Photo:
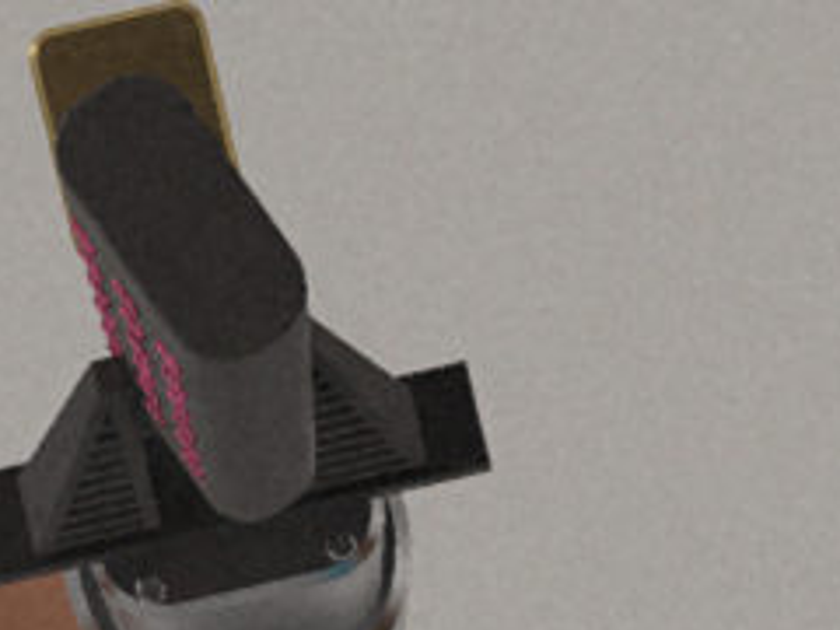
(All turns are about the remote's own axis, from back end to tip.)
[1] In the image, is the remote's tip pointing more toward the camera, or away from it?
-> toward
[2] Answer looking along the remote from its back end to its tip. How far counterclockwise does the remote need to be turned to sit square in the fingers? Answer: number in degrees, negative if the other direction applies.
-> 22
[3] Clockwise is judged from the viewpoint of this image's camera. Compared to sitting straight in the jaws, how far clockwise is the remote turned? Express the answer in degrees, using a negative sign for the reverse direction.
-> -22
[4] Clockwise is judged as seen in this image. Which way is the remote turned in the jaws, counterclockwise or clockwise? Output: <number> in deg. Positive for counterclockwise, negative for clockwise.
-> 22
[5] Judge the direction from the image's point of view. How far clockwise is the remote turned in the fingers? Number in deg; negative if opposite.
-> -22
